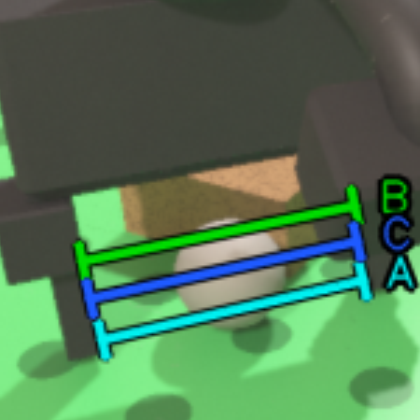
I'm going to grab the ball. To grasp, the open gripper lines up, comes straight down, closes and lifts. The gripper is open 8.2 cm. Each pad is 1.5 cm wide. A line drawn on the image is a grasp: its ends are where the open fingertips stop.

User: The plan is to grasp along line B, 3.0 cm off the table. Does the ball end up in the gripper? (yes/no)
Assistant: no
